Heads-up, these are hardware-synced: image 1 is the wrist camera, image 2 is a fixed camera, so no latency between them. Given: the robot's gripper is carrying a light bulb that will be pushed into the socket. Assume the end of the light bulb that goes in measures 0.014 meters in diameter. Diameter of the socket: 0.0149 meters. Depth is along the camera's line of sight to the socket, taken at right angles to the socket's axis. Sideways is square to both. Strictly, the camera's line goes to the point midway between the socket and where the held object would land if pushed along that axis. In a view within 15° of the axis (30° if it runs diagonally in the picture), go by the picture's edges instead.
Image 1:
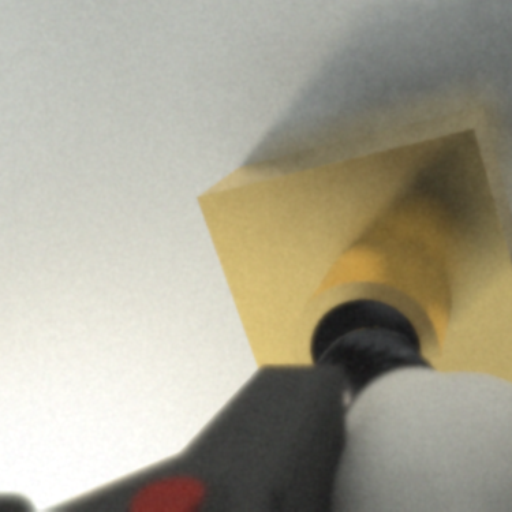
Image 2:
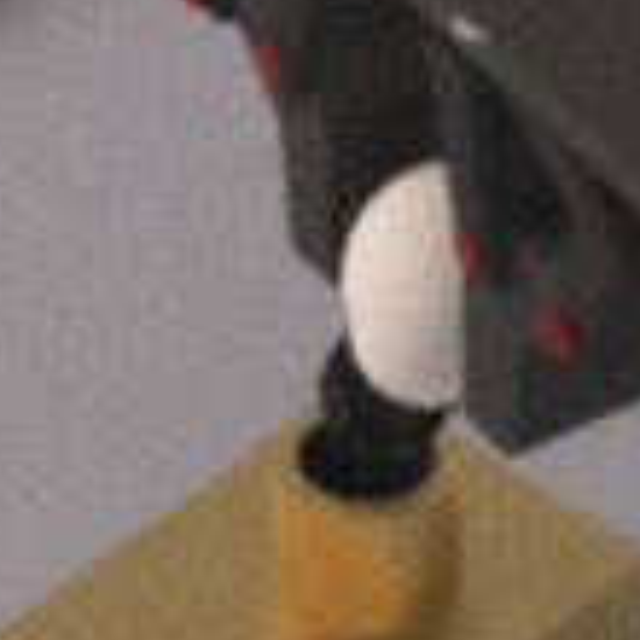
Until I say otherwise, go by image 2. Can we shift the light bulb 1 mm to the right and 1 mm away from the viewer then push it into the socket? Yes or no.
No. That move goes the wrong way. Tilt the light bulb's back end 17° to the left and 24° away from the viewer, pivoting on its leading end. Shift the light bulb 1 mm to the left and 1 mm away from the viewer. Then slide it straight in.
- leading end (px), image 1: x=364, y=378
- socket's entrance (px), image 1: x=365, y=350
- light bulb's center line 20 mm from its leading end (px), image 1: x=424, y=455
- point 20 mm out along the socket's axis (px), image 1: x=329, y=432
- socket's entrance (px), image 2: x=366, y=456
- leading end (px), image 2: x=379, y=399
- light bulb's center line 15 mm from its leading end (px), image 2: x=421, y=338
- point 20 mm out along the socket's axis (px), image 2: x=366, y=307
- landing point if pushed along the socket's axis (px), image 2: x=379, y=462
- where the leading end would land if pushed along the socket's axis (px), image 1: x=377, y=346
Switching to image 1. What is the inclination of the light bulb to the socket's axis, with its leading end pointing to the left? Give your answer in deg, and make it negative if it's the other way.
26
